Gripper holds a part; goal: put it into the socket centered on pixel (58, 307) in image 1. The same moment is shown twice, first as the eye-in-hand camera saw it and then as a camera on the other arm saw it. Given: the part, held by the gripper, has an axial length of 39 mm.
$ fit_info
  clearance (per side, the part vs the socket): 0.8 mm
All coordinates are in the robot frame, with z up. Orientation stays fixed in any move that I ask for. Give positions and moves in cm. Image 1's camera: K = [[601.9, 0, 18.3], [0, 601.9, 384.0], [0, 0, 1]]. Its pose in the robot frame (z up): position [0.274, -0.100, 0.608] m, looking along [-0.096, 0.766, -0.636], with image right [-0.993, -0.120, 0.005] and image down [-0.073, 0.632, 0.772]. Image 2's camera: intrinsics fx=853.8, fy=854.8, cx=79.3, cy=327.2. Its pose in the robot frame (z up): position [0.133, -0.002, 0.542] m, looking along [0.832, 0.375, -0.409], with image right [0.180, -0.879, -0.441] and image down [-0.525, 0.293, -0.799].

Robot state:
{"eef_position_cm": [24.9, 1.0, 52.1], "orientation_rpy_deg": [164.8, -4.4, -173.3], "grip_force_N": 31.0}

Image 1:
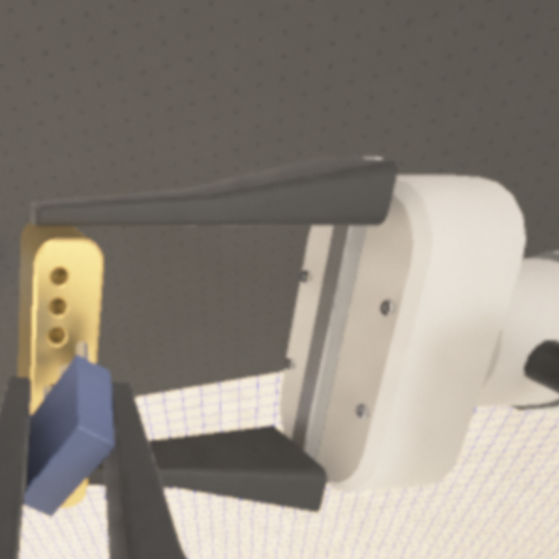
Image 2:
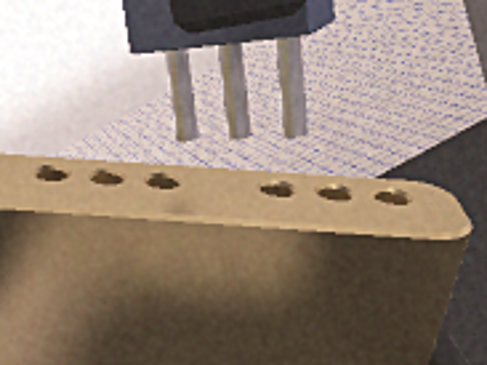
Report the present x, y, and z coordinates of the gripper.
[24.9, 1.0, 52.1]
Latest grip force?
31.0 N
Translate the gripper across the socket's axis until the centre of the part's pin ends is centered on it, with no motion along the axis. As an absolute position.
[25.1, -0.3, 51.4]
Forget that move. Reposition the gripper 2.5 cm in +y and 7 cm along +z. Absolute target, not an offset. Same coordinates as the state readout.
[24.9, 3.5, 59.1]
